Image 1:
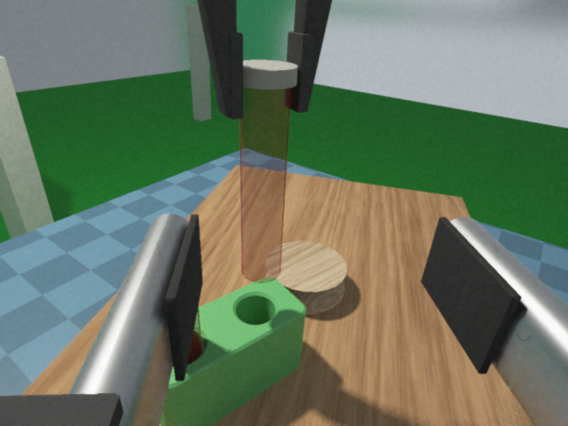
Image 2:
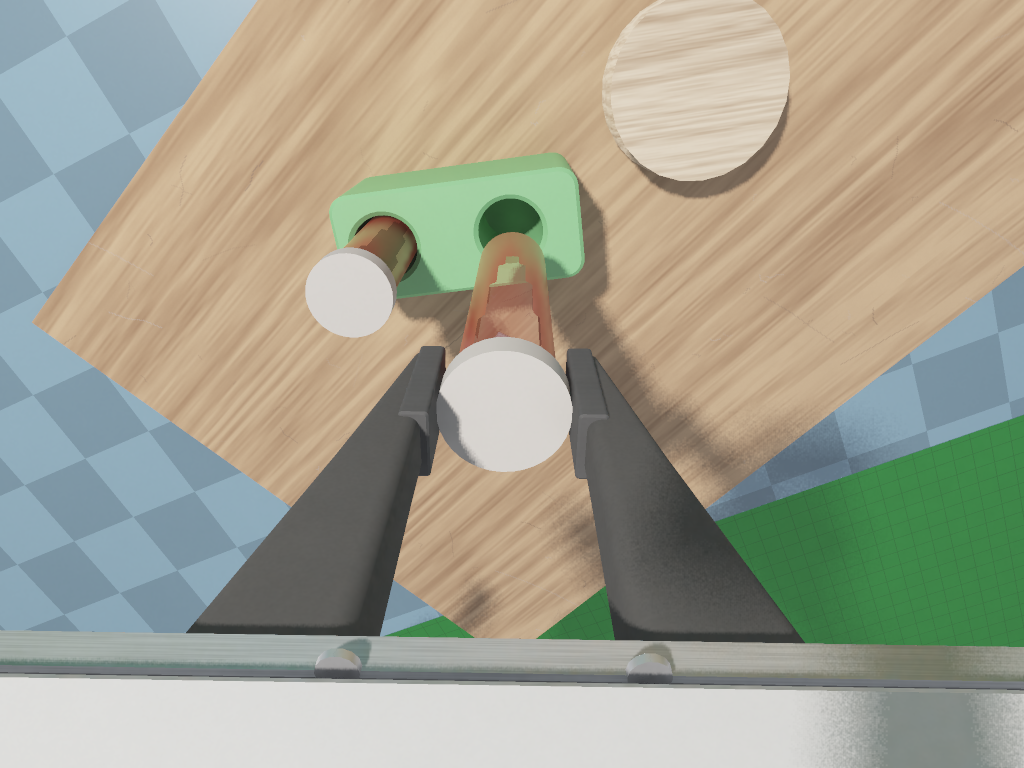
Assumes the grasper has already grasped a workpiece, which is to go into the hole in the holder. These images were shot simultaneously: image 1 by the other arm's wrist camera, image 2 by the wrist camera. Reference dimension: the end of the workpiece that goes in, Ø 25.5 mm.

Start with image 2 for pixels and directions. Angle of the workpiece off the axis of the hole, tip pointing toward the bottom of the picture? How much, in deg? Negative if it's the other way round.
0

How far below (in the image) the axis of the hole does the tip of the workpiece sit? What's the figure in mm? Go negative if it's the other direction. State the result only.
4.6

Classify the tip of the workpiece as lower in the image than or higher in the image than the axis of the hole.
Lower

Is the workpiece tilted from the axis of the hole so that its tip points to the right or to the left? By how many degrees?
1° right

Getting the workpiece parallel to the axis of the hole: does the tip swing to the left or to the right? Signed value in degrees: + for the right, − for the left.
-1
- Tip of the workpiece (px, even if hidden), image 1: (261, 270)
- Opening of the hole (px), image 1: (255, 307)
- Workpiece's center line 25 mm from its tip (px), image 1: (261, 239)
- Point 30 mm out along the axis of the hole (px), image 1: (256, 274)
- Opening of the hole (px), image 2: (510, 232)
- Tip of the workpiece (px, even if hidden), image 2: (512, 263)
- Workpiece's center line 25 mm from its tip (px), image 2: (511, 282)
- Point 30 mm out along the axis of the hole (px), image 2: (510, 248)
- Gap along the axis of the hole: 35.9 mm
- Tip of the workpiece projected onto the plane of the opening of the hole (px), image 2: (512, 242)
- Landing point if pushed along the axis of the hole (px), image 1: (260, 311)
